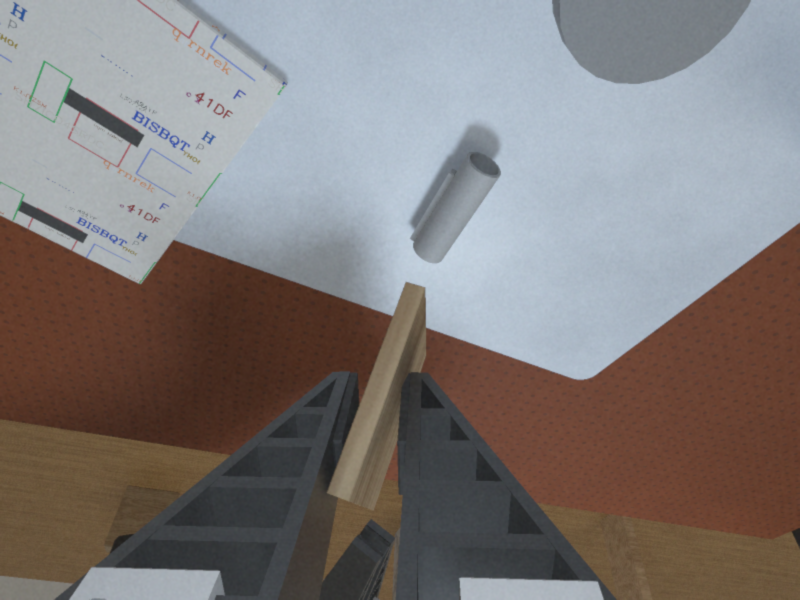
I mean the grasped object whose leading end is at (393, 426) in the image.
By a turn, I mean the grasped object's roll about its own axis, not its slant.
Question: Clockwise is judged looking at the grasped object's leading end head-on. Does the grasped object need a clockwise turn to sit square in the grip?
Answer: Yes
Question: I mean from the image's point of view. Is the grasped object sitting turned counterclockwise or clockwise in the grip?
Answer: Clockwise
